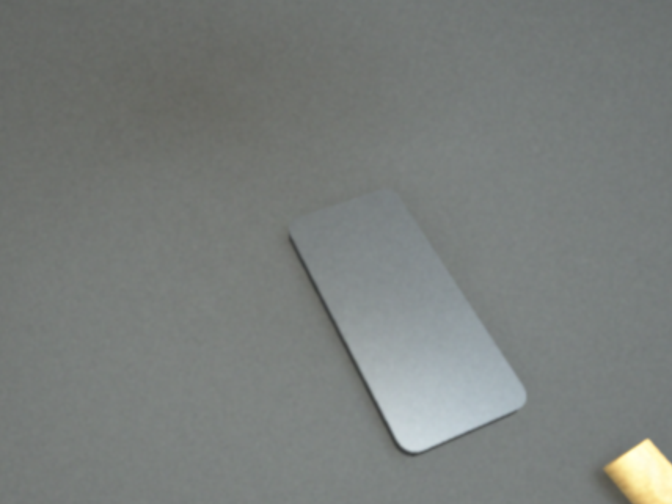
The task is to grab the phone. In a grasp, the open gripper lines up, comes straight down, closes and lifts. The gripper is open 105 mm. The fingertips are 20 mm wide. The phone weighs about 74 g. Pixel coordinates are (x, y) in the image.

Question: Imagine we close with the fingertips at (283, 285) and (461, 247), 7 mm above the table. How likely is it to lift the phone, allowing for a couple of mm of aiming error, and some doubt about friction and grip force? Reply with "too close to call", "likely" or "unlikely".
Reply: too close to call
